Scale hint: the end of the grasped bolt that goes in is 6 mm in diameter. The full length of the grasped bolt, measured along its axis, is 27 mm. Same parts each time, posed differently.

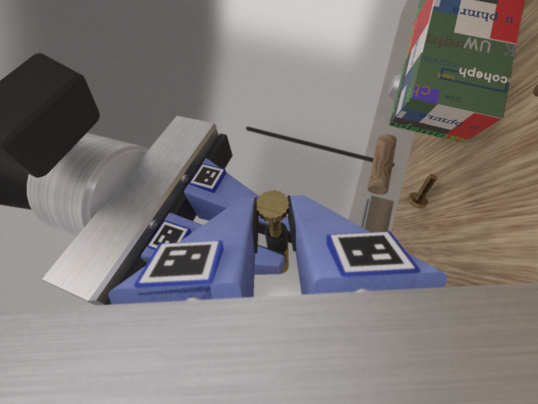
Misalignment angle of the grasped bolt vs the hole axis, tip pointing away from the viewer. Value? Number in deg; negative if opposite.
0.0
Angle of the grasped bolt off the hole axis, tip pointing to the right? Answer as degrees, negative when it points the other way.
0.0
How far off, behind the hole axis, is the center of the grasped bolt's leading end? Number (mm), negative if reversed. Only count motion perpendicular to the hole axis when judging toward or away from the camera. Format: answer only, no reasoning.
-1.7
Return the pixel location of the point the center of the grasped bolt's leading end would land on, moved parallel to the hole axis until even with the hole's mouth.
(275, 233)

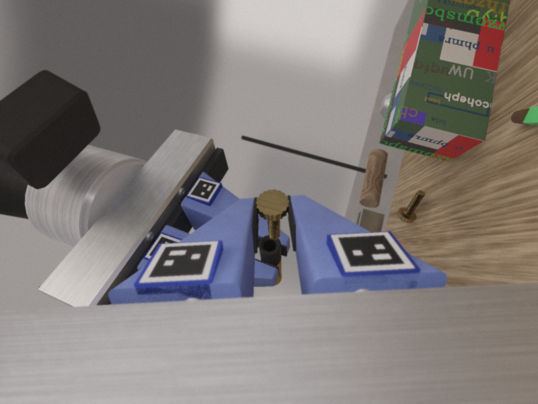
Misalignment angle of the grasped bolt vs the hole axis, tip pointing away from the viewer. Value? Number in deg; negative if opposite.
-2.8
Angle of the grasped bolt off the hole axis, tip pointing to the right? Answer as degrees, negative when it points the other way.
0.1
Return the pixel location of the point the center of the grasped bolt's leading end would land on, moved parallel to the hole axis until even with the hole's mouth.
(275, 244)

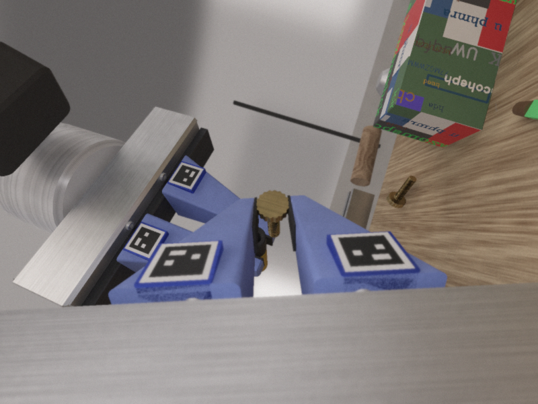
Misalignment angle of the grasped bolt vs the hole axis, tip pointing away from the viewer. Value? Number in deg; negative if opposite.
-5.1
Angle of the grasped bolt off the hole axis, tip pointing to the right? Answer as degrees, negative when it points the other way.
1.2
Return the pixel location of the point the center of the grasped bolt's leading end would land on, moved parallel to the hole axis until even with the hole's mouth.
(274, 235)

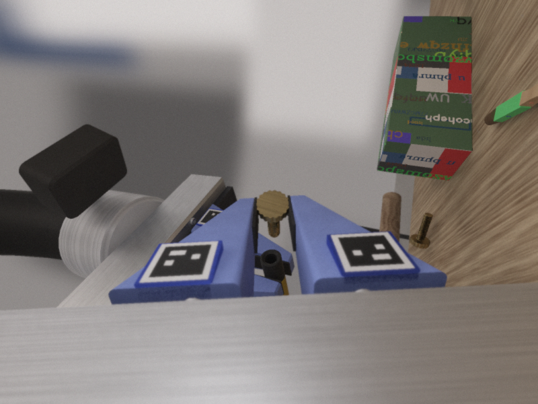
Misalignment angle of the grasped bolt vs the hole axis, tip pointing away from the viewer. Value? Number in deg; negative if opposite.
17.5
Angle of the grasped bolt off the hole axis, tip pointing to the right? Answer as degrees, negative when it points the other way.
-3.6
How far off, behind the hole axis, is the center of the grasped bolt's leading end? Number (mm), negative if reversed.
-0.9
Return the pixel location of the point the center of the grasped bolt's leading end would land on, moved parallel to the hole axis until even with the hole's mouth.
(279, 256)

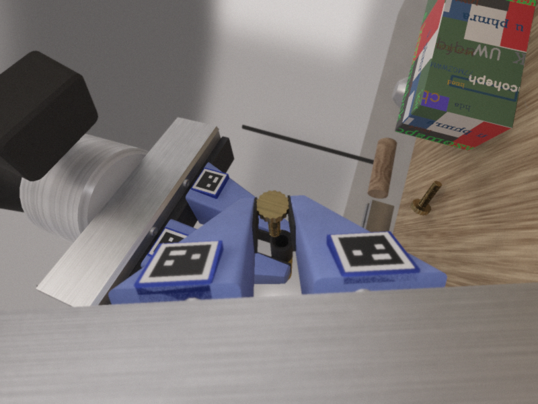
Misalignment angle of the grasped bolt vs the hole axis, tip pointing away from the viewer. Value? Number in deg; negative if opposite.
0.6
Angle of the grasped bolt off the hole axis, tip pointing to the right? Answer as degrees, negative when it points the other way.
0.5
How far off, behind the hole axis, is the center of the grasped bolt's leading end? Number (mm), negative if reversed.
4.5
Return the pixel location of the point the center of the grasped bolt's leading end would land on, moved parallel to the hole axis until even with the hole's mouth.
(274, 232)

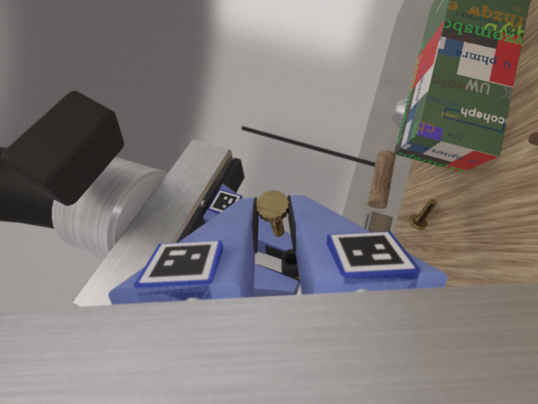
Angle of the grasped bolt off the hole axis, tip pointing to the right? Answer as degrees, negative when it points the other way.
5.7
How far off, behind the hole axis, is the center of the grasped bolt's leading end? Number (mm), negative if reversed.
5.6
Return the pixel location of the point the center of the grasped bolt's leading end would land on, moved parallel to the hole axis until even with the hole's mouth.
(279, 248)
